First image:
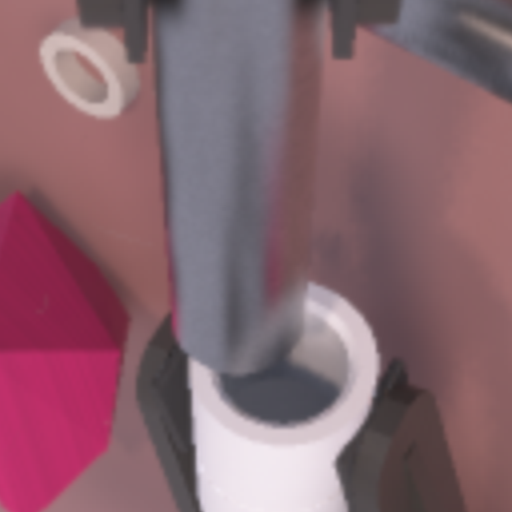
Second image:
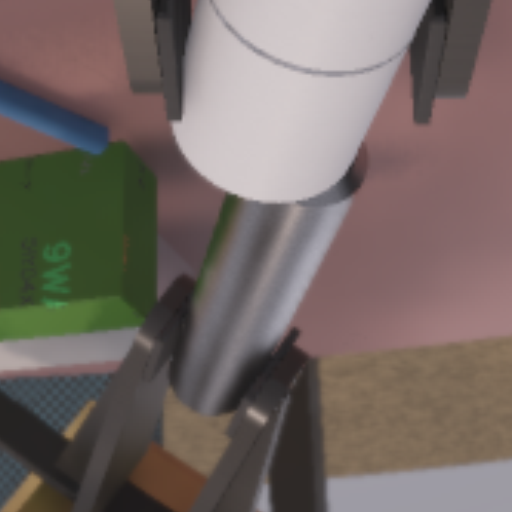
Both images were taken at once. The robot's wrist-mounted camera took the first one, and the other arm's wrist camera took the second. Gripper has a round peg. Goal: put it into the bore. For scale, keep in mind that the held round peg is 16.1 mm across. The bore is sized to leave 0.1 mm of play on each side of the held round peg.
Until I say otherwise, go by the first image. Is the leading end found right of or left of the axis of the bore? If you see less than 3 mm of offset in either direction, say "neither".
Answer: left
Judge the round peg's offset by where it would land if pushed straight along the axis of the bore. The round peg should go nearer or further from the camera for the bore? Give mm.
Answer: Nearer, 3 mm.
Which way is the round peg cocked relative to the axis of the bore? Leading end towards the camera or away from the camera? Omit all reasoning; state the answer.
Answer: towards
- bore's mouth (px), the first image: (283, 360)
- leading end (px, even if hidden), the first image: (238, 324)
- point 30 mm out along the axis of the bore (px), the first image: (290, 240)
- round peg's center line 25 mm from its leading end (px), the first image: (238, 214)
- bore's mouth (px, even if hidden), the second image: (265, 120)
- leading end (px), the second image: (310, 143)
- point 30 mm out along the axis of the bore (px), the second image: (221, 240)
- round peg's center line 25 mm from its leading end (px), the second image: (271, 236)
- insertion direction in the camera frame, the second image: [0.22, -0.64, -0.74]
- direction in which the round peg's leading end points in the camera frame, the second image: [0.20, -0.62, -0.76]
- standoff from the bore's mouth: 4 mm
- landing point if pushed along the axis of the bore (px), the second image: (317, 126)
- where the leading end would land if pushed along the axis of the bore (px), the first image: (238, 336)
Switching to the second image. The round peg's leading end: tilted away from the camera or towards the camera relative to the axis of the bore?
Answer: towards
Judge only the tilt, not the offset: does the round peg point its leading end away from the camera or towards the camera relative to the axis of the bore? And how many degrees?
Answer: 2° towards
